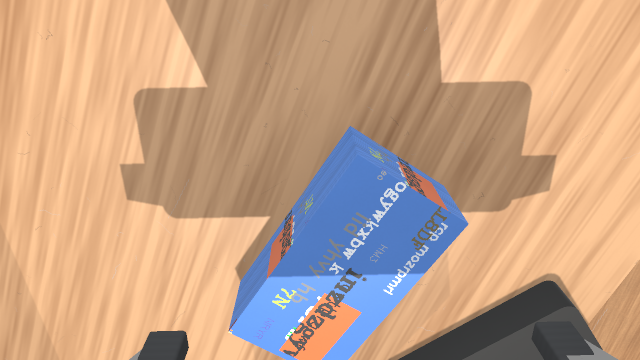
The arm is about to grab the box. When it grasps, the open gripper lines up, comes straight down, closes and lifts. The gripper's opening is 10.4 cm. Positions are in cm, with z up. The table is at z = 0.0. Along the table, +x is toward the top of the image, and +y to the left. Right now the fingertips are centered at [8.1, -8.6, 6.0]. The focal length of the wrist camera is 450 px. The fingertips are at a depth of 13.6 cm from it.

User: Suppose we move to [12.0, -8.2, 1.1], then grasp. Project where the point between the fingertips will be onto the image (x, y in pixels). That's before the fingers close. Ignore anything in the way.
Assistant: [341, 155]

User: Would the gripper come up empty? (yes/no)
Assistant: yes

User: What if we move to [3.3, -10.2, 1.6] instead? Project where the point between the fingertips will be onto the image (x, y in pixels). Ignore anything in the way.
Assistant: [384, 347]
